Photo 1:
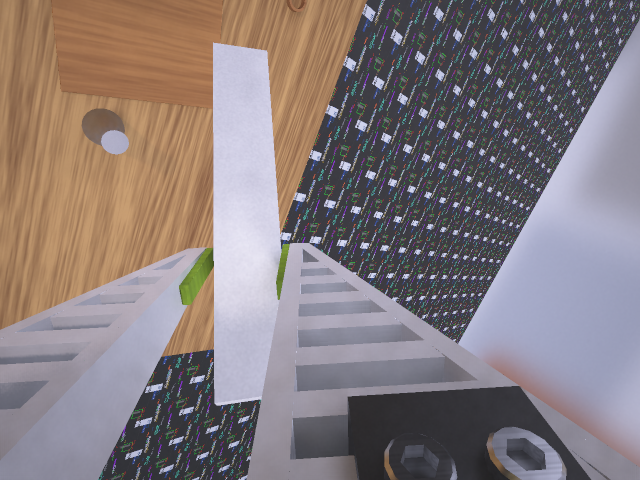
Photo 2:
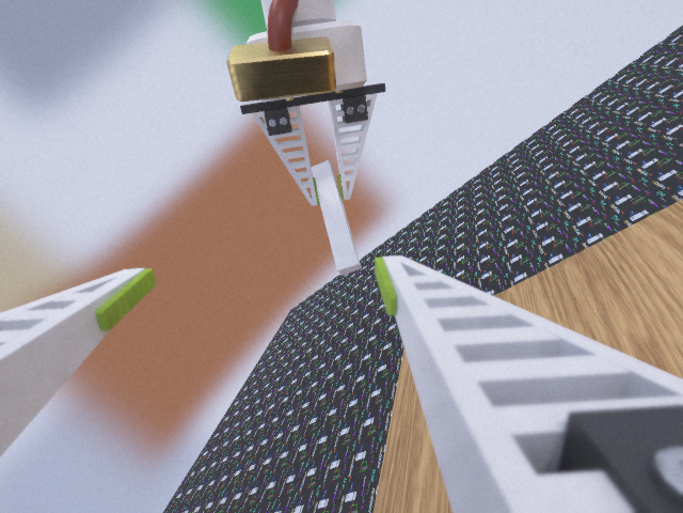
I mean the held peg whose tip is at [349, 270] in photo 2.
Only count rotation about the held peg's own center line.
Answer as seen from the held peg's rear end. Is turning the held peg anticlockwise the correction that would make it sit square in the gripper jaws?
Yes
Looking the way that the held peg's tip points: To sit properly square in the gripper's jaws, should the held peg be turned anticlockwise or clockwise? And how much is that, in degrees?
15° anticlockwise
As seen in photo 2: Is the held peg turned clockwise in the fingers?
No
